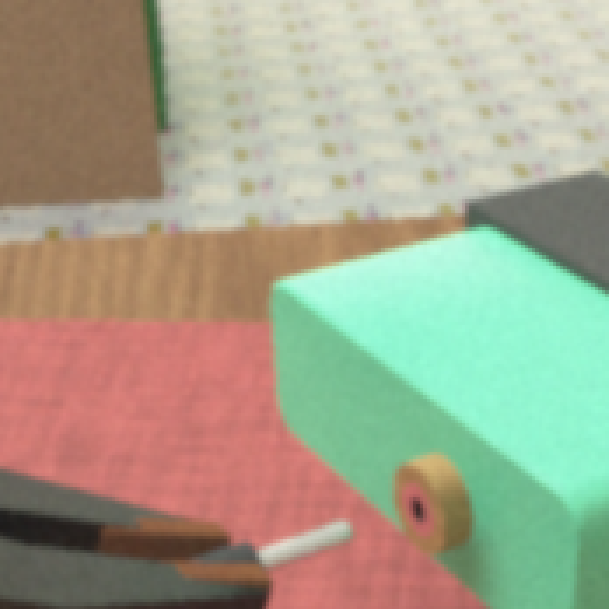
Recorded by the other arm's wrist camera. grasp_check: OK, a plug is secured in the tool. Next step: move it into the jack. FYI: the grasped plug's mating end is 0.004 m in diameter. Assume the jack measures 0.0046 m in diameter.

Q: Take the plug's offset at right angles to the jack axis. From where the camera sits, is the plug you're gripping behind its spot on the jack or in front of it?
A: Behind
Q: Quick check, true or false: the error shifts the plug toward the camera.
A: False
